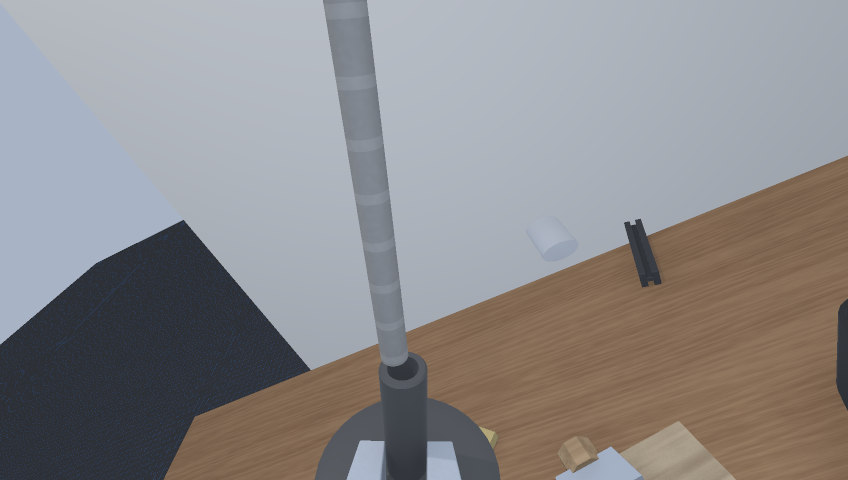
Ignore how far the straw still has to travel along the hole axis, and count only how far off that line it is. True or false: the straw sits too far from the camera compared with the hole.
False

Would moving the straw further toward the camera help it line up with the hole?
No

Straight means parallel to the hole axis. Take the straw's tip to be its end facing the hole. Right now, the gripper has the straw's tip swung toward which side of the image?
Right

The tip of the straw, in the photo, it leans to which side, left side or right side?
right

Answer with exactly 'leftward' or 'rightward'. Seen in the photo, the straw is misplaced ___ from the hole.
leftward

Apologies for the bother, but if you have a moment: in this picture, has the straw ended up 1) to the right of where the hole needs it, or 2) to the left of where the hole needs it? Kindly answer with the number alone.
2
